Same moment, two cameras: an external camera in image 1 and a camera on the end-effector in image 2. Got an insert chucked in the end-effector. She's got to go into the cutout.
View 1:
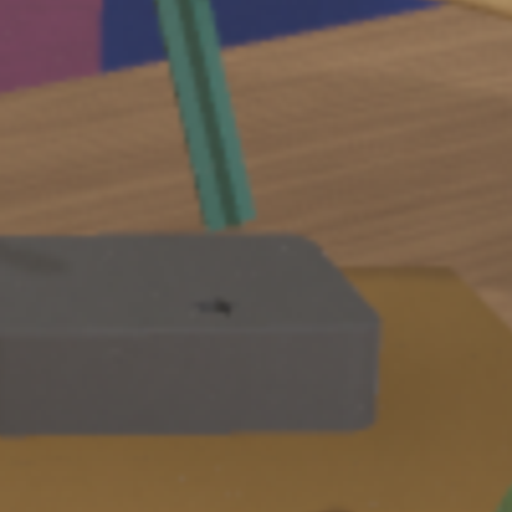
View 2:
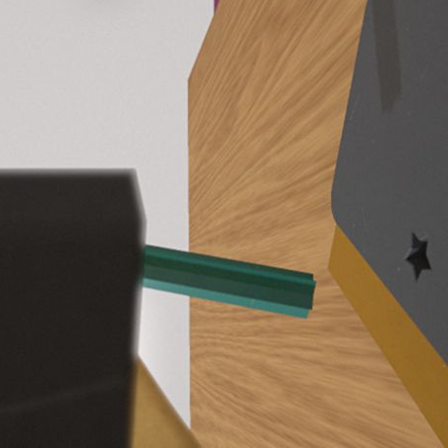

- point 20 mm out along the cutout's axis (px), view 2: (289, 253)

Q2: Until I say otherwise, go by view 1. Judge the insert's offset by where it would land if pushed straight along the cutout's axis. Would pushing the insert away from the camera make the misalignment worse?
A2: No
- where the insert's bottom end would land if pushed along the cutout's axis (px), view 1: (224, 323)
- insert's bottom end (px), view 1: (228, 223)

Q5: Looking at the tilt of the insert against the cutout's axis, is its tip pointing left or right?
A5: right

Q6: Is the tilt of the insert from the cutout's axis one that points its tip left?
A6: no
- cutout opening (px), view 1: (215, 306)
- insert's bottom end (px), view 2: (311, 296)
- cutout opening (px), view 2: (417, 255)

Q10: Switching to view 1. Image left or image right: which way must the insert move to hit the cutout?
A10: Image left
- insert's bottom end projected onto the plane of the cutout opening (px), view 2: (404, 298)
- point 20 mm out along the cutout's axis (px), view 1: (221, 176)
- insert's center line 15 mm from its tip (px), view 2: (219, 279)
